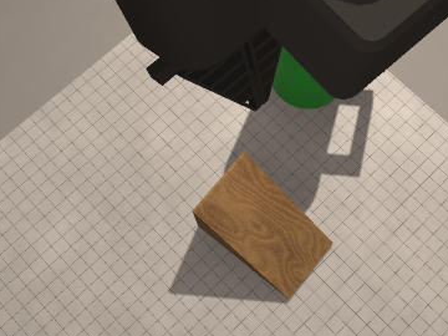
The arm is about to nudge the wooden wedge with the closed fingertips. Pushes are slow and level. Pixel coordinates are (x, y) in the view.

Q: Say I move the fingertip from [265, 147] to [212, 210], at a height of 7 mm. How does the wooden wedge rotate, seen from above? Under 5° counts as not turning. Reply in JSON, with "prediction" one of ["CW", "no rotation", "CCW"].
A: {"prediction": "CCW"}
